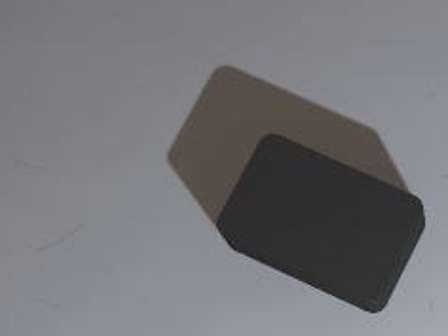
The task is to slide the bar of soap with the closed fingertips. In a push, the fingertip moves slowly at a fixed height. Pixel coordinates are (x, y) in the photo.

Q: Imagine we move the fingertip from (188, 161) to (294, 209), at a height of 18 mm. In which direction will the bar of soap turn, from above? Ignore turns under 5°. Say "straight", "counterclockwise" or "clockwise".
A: straight
